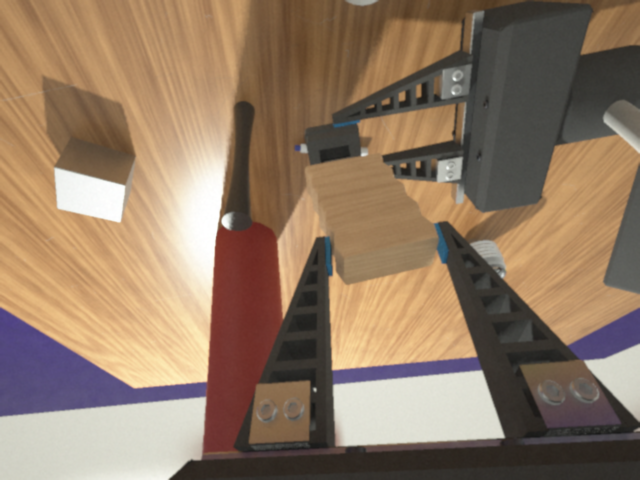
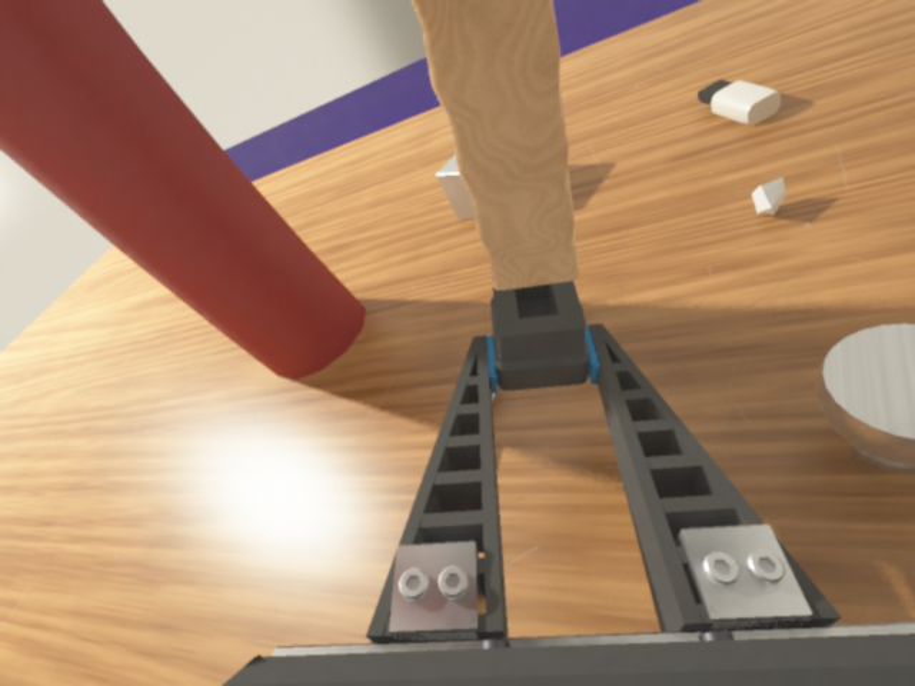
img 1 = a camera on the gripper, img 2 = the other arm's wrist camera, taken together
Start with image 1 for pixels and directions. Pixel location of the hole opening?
[335, 155]
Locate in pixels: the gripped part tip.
[339, 166]
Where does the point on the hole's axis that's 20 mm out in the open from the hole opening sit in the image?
[337, 169]
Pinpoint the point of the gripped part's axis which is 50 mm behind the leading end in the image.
[366, 216]
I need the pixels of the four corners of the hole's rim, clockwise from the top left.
[318, 150], [349, 144], [351, 161], [321, 166]
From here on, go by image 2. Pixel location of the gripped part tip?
[536, 246]
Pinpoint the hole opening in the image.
[534, 295]
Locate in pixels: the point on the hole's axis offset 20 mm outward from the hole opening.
[532, 238]
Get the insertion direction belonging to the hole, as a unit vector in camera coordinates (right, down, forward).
[0.14, 0.72, 0.68]
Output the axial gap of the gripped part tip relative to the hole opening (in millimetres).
18 mm
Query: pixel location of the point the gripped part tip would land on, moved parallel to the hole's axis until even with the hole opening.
[538, 298]
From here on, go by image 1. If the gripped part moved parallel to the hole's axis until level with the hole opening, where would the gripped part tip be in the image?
[337, 154]
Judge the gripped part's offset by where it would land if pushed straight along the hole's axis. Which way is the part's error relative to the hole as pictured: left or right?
Right
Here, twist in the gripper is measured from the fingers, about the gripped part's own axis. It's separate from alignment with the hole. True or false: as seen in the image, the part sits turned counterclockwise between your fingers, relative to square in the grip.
False
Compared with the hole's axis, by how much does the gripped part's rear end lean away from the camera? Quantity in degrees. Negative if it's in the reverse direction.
+7
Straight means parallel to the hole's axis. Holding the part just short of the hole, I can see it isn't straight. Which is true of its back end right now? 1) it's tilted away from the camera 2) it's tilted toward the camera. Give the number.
1
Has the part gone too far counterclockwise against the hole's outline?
No
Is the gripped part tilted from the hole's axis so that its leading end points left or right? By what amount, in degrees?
Left, 10°
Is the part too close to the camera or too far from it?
Too close
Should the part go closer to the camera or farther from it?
Farther
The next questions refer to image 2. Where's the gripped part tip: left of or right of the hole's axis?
Right
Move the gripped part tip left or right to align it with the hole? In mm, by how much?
Left, 1 mm
